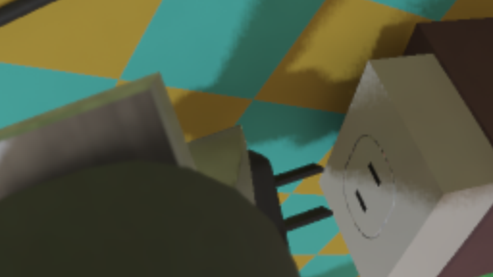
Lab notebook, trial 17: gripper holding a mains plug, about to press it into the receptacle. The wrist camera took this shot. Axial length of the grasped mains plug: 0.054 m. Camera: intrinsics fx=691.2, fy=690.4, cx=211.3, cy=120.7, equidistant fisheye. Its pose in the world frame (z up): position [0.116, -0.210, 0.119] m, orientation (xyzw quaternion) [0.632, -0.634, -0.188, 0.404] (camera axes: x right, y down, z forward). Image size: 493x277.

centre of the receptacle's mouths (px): [367, 187]
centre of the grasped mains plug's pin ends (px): [324, 188]
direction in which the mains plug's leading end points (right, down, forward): [0.93, -0.27, 0.26]
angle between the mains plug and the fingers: 70 deg
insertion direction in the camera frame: [0.95, -0.13, 0.27]
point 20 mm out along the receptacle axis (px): [302, 200]
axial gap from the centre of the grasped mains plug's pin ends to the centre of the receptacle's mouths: 1.26 cm
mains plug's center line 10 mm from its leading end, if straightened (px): [290, 194]
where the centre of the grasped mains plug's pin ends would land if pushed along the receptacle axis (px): [364, 181]

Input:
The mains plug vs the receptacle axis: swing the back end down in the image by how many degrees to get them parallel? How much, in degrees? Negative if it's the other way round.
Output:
-8

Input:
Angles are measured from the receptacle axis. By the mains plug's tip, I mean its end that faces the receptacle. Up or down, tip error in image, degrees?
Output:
Up 8°

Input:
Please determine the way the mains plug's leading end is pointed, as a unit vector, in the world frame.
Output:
[0.10, -0.99, -0.10]

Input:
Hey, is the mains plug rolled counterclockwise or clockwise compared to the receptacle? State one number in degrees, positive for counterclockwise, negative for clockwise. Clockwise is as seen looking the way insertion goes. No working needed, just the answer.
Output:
+42

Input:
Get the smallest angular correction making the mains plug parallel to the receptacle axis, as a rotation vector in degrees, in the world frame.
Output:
[-6, 0, -6]

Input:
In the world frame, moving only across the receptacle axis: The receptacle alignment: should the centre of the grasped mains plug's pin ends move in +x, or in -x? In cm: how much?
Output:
0.03 cm -x

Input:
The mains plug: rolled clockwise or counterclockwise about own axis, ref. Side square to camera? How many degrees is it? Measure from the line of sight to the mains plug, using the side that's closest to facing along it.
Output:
20 deg clockwise

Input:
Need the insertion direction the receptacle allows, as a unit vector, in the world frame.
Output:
[0.00, -1.00, 0.00]

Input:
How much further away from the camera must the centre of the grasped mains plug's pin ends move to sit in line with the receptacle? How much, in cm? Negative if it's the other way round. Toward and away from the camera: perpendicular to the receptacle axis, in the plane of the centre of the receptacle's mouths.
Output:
-0.09
